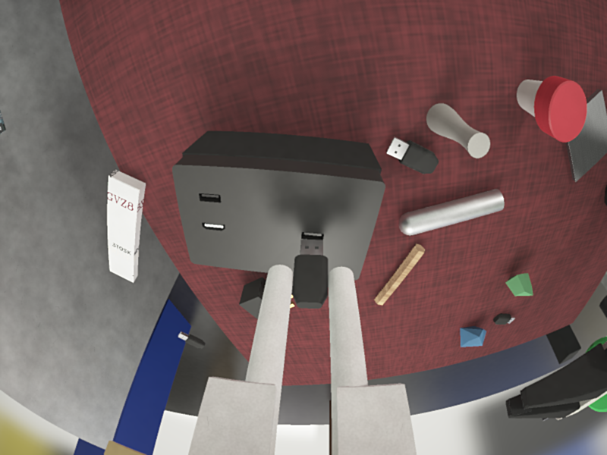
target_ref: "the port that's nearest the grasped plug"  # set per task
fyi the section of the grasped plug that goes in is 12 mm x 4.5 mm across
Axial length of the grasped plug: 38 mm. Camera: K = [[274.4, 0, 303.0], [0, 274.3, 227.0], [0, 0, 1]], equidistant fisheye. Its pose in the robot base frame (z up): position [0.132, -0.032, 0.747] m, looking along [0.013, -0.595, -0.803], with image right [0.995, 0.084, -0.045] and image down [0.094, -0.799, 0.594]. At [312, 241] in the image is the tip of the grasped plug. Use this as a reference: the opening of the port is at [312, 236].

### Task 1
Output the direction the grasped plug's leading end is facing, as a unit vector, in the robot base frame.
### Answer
[-0.01, 0.20, -0.98]
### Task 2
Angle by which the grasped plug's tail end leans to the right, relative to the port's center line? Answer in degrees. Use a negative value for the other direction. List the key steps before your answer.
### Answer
Leading end at [312, 241]
30 mm back along its center line: [310, 290]
If it were straight, that would be at [310, 282]
The difference has a component of 0.2 px to the left
At about 2.12 px/mm, that's 0.2 / 2.12 = 0.1 mm
Its tail end leans asin(0.1 / 30) = 0° that way
Final answer: 0
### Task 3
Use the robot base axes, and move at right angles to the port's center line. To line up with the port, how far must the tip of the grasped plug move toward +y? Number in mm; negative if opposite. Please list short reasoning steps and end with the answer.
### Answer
Move to the right ≈ 0.1 mm, along [1.00, 0.08, 0.00]
Move further from the camera ≈ -0.7 mm, along [0.08, -1.00, 0.00]
y: 0.1 × 0.08 + -0.7 × -1.0 = 0.7 mm
Final answer: 0.7
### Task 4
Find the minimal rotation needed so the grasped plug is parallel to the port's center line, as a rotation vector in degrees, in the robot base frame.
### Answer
[-11, -1, 0]
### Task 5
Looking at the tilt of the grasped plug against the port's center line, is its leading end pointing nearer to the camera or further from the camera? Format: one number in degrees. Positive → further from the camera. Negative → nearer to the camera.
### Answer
-11
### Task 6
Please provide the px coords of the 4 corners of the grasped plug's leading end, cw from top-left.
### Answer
[301, 238], [323, 239], [322, 244], [301, 244]
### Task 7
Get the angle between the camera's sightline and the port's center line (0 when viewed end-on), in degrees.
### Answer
38
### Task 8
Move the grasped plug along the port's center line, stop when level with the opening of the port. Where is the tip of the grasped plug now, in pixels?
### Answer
[312, 237]
